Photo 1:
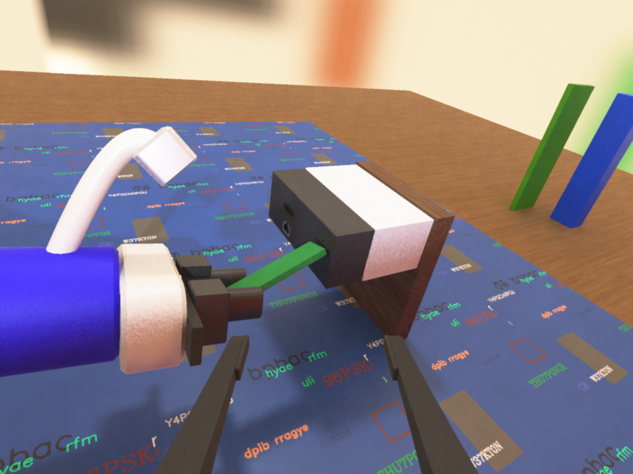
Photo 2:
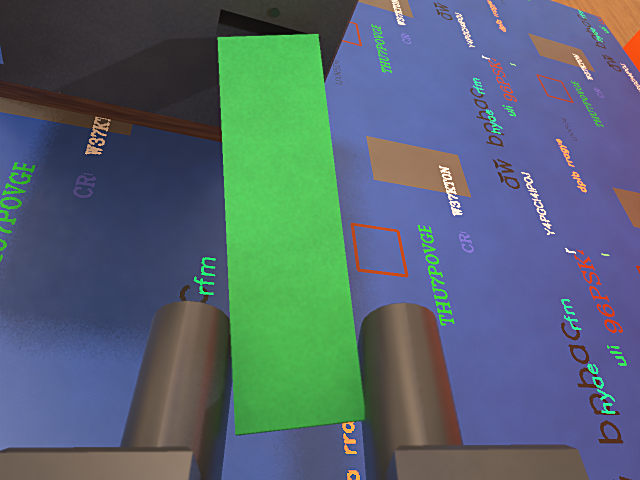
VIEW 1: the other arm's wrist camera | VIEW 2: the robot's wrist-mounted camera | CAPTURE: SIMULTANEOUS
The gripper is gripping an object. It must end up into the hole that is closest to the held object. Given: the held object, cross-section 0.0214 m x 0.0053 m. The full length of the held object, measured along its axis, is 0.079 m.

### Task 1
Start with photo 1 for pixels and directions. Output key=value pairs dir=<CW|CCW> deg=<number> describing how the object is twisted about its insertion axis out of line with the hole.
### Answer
dir=CCW deg=16

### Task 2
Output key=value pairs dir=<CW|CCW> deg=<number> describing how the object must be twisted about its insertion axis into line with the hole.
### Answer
dir=CW deg=16

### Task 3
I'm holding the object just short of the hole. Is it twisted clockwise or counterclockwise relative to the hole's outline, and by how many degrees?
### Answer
Counterclockwise, 16 degrees.

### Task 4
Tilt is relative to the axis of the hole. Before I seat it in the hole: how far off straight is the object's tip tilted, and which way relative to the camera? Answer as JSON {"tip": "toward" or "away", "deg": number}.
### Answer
{"tip": "toward", "deg": 3}

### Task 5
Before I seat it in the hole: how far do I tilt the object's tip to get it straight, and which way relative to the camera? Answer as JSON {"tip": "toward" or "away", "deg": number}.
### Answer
{"tip": "away", "deg": 3}

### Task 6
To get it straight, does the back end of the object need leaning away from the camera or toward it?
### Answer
Toward the camera

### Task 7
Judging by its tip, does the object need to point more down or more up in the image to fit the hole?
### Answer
down

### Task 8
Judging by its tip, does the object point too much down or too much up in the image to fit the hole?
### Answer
up
